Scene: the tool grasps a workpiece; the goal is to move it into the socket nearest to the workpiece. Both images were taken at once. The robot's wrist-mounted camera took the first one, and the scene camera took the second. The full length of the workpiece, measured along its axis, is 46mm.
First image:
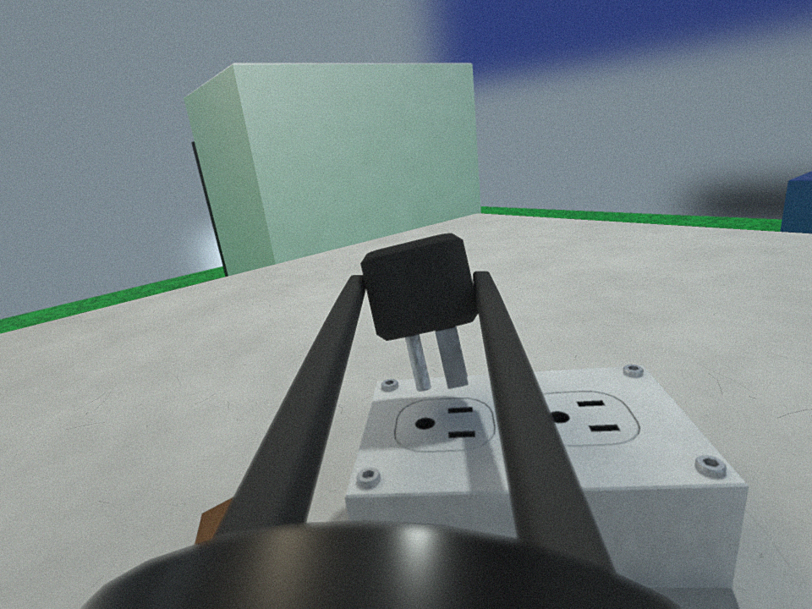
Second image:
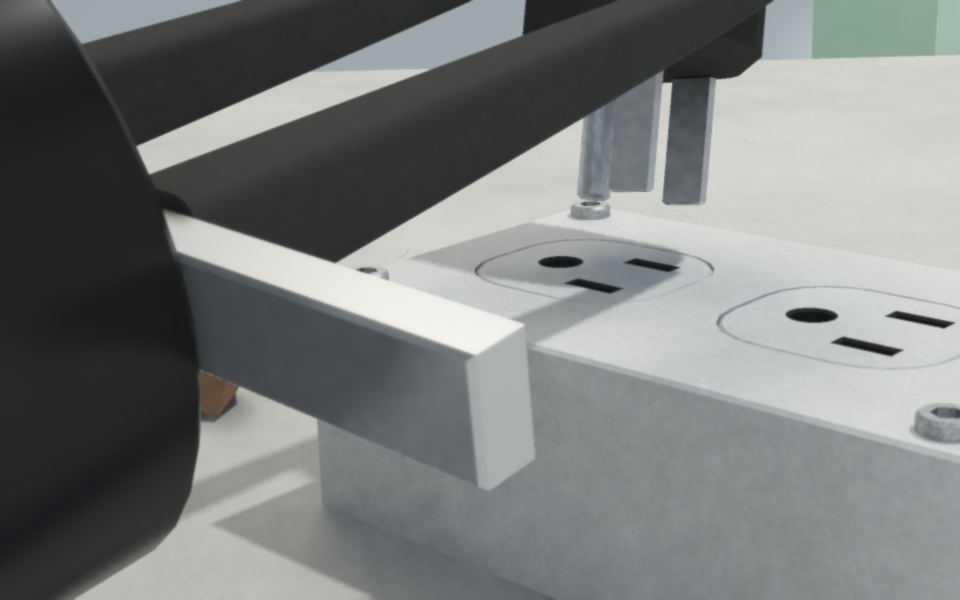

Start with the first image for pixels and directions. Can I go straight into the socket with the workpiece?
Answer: No. Tilt the workpiece's back end 7° right and 19° to the near side, pivoting on its leading end. Shift the workpiece 0.6 mm left and 7.2 mm to the near side. Then guide it straight in.
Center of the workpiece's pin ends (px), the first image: [442, 386]
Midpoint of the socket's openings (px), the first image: [444, 422]
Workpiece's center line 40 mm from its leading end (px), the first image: [414, 262]
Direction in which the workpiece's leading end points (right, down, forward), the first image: [0.22, 0.98, -0.01]
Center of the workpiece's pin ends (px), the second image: [627, 198]
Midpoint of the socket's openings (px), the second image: [593, 268]
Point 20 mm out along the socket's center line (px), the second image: [592, 124]
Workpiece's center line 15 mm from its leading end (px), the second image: [636, 91]
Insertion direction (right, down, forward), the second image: [0.03, 0.96, 0.29]
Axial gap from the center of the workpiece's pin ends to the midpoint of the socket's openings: 8.5 mm
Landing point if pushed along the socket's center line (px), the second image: [627, 257]
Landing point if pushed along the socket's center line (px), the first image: [444, 409]
